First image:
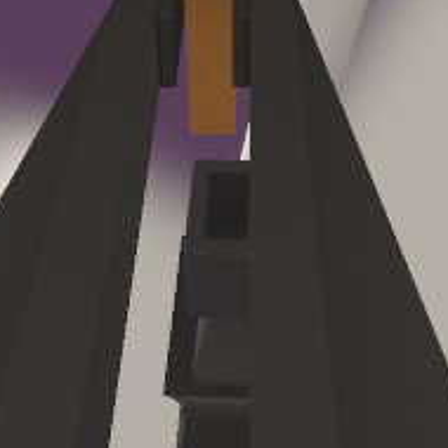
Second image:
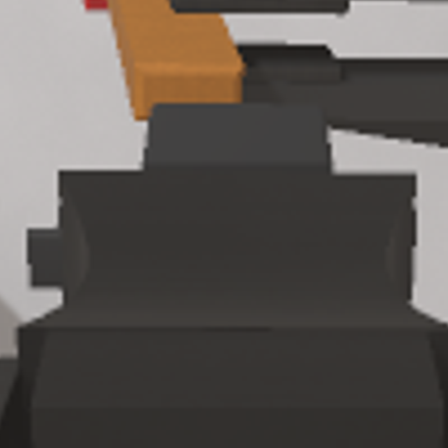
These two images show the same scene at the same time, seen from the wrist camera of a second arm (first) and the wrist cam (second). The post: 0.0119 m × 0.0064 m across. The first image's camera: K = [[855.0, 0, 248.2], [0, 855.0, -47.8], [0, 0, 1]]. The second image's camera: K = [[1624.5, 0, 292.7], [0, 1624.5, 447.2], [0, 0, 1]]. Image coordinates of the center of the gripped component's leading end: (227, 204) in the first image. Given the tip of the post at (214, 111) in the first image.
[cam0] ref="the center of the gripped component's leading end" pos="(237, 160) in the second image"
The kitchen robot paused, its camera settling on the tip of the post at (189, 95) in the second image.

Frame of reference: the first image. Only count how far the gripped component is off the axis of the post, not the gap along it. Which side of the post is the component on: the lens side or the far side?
the lens side
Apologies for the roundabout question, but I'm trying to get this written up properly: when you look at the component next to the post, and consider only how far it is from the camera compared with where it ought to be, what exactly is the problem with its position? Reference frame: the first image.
It's too close to the camera
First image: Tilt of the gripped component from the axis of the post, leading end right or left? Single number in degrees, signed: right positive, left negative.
0
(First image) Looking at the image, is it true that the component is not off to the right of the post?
No
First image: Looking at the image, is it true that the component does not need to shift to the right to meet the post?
Yes
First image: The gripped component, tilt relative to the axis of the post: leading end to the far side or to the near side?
near side
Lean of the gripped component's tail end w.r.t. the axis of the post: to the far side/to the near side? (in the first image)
far side
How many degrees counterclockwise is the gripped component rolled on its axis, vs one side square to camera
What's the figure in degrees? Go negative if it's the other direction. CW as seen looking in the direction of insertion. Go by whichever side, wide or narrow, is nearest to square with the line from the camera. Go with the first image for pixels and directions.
5
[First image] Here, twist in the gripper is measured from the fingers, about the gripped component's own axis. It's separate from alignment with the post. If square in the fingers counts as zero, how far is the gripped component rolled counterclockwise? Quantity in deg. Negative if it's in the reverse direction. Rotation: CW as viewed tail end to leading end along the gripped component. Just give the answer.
0
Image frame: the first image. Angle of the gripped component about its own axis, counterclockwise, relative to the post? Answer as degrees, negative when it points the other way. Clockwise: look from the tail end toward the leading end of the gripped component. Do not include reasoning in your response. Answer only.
2
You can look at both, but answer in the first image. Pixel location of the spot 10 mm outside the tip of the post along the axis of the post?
(215, 161)
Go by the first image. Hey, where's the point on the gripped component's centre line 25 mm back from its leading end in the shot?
(230, 294)
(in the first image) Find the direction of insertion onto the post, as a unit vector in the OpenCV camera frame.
[0.00, -0.87, -0.50]
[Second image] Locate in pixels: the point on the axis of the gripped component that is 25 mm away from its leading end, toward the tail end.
(237, 258)
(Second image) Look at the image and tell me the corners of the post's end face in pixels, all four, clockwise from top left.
(143, 73), (236, 74), (234, 116), (142, 115)
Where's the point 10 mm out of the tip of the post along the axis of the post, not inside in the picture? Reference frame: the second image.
(199, 125)
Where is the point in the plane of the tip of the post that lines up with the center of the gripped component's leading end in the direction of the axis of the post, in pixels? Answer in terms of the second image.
(219, 111)
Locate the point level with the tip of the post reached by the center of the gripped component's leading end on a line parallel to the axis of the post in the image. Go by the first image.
(226, 126)
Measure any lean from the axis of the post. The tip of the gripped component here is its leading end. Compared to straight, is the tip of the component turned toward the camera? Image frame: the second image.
No
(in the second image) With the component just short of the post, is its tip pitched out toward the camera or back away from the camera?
Back away from the camera
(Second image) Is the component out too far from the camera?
Yes
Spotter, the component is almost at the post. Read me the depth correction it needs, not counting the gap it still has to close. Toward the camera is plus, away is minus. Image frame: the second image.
+3 mm
